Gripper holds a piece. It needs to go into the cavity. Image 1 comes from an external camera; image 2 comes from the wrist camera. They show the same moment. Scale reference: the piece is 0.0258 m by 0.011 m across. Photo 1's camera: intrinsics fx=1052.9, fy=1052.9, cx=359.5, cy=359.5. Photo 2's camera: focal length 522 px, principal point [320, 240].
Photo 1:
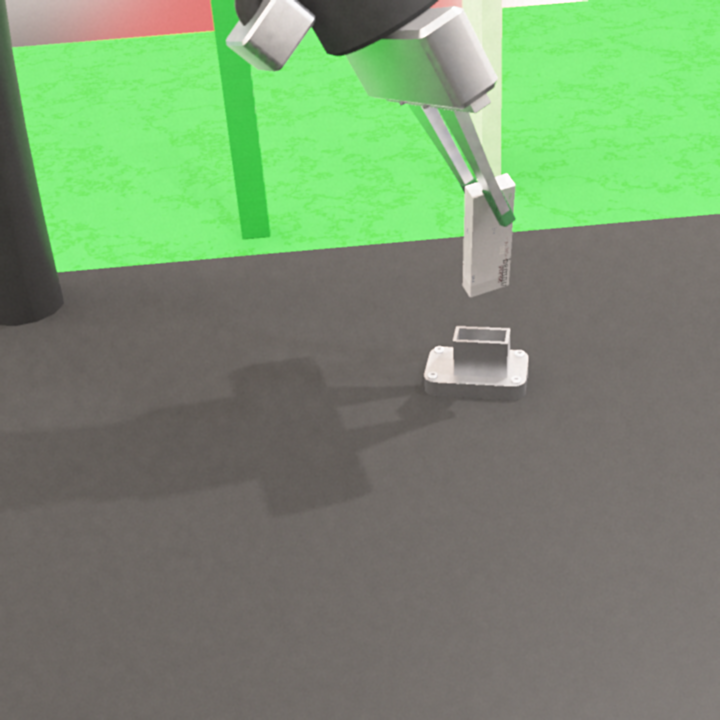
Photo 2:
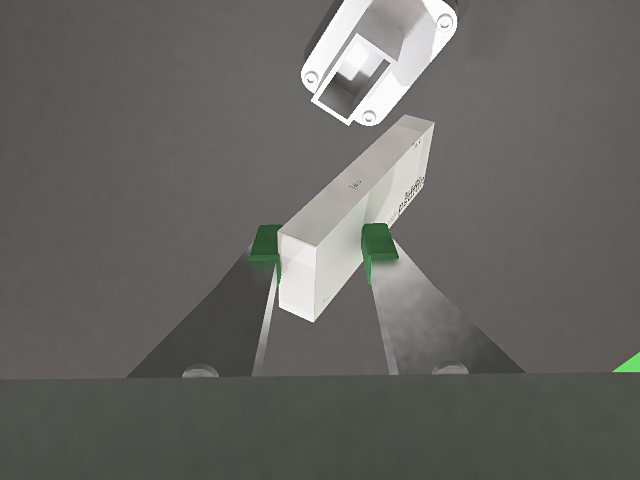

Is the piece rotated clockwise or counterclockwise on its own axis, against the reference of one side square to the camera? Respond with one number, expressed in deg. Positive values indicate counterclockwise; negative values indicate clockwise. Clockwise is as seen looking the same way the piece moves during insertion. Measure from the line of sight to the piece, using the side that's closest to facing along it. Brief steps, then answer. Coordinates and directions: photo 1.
Across its tip, its midline runs from [466, 291] to [504, 279]
Square to the camera, that would run from [464, 284] to [506, 286]
So it's rolled about 27° counterclockwise
Final answer: 27

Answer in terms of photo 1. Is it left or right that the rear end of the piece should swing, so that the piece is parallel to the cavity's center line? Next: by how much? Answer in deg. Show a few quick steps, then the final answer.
Tip at [485, 285]
50 mm back along its center line: [488, 225]
If it were straight, that would be at [485, 210]
The difference has a component of 2.8 px right
At about 1.73 px/mm, that's 2.8 / 1.73 = 1.6 mm
Its rear end leans asin(1.6 / 50) = 2° that way, so its tip points left
Final answer: left, 2°

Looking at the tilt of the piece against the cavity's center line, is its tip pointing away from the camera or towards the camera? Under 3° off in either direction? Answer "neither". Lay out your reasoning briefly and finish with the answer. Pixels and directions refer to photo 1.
If it were straight, the piece would be seen about 62° from end-on
It's seen about 44° from end-on
Its rear end leans 62 - 44 = 18° towards the camera, so its tip points away from the camera
Final answer: away

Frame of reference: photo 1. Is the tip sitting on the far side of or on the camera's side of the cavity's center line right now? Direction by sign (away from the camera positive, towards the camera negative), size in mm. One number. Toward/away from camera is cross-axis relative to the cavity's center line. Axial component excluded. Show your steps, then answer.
Photo 1: tip at [485, 285], cavity at [481, 334]
Photo 2: tip at [414, 151], cavity at [352, 82]
Let g be the gap along the axis, d the offset away from photo 1's camera, and s the offset to the right in photo 1
s ≈ 2.4 mm
In photo 1 it looks 30.1 mm out along the axis: 0.86 g + 0.51 d = 30.1
In photo 2 it looks 29.5 mm across the axis (right is positive): 0.99 d - 0.15 s = 29.5
Solving: g = 17.1 mm, d = 30.2 mm
Final answer: 30.2

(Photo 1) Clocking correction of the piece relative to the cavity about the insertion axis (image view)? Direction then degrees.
CW 31 deg

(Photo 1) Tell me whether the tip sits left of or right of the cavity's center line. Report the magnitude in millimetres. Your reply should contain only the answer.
right, 2.4 mm

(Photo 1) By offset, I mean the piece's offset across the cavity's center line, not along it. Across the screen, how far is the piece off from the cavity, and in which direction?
2.4 mm to the right
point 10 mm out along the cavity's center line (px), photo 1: [481, 320]
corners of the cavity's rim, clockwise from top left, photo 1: [458, 327], [506, 329], [505, 341], [456, 339]
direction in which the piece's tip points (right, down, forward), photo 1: [0.06, 0.64, 0.77]
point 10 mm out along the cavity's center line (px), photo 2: [347, 95]
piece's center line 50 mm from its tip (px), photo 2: [350, 220]
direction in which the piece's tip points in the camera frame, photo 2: [0.50, -0.52, 0.69]
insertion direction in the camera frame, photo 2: [0.22, -0.68, 0.70]
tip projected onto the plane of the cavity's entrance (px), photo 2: [418, 126]
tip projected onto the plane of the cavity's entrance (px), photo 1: [485, 310]

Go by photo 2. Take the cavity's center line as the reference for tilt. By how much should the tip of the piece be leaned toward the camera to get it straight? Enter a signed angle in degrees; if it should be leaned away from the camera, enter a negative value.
4°

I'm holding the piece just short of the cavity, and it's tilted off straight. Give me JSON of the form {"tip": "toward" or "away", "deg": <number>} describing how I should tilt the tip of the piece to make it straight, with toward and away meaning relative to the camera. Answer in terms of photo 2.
{"tip": "toward", "deg": 4}

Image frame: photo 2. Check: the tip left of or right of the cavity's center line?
right

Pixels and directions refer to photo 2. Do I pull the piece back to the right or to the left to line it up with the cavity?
left
